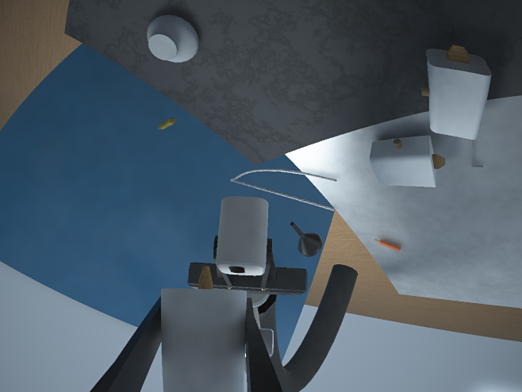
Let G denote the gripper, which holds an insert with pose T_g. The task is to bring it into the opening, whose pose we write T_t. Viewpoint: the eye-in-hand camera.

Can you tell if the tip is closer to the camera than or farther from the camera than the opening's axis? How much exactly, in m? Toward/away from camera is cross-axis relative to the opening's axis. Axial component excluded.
Hard to tell from this view: probably between 0.0150 m closer and 0.0010 m closer. I'd look again from closer, or from another side.
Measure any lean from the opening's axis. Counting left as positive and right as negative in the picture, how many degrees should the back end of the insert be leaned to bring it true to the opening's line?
3.5°
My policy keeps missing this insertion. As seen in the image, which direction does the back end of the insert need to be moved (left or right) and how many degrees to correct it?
Left, 3.5 degrees
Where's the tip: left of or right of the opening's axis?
Left
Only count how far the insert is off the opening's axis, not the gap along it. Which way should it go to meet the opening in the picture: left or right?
Right
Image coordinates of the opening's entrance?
[237, 270]
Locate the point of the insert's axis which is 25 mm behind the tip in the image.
[205, 313]
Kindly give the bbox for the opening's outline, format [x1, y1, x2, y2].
[229, 266, 244, 273]
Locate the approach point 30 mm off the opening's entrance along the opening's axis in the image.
[233, 321]
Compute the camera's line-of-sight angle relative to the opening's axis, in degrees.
80.0
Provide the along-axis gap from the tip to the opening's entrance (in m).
0.0016
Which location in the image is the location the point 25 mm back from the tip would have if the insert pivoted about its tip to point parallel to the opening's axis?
[202, 313]
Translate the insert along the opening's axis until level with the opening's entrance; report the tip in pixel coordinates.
[206, 265]
